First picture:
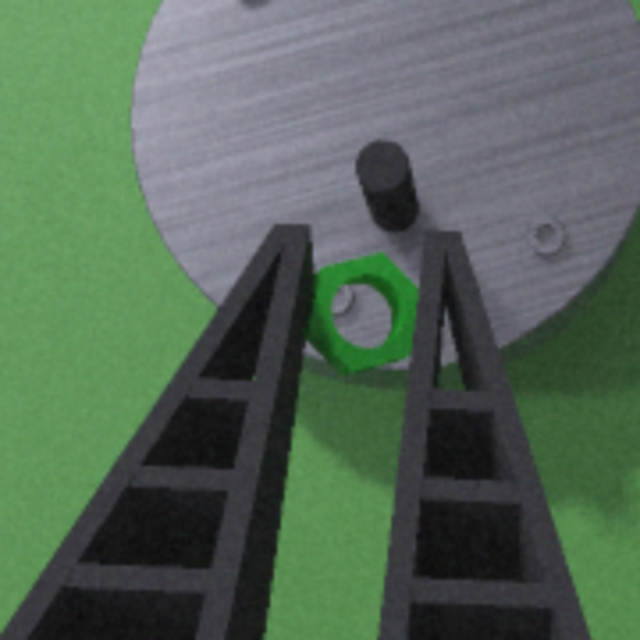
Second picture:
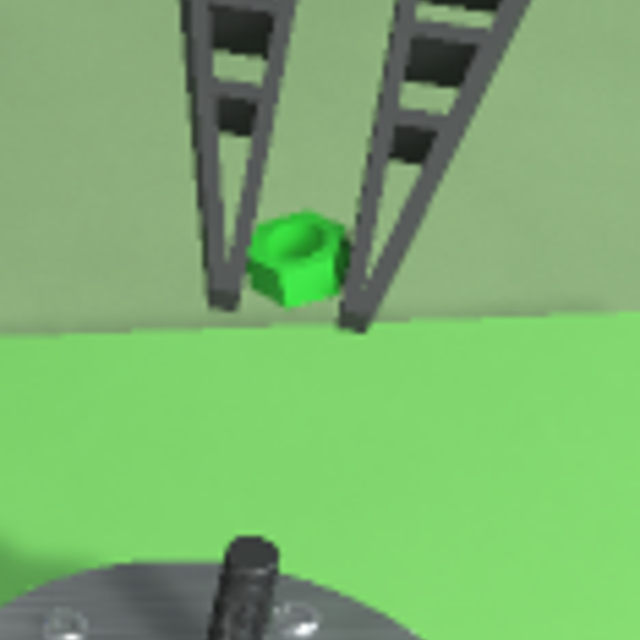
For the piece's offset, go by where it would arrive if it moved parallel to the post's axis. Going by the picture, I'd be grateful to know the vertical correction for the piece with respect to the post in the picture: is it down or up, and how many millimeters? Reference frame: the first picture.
Up, 21 mm
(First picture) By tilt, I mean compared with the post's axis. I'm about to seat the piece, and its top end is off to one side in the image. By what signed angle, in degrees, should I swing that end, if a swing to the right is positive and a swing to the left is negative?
-17°
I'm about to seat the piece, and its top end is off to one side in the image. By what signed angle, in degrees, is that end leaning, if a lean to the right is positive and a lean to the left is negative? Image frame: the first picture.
17°
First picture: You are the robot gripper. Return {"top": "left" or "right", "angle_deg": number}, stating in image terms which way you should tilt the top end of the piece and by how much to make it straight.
{"top": "left", "angle_deg": 17}
